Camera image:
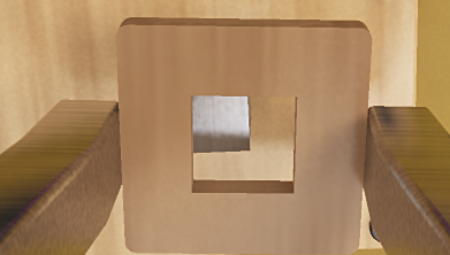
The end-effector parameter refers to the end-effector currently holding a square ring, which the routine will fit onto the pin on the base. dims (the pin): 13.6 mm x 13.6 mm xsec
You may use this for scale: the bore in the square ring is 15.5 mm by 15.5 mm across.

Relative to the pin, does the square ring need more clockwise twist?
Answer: No.
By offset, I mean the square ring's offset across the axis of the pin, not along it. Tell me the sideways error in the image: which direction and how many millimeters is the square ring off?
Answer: Right, 6.2 mm
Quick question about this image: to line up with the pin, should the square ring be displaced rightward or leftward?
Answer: It should be displaced leftward.
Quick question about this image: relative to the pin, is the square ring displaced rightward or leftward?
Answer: It's displaced rightward.
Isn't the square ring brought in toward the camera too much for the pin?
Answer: Yes
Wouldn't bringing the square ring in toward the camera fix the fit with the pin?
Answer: No
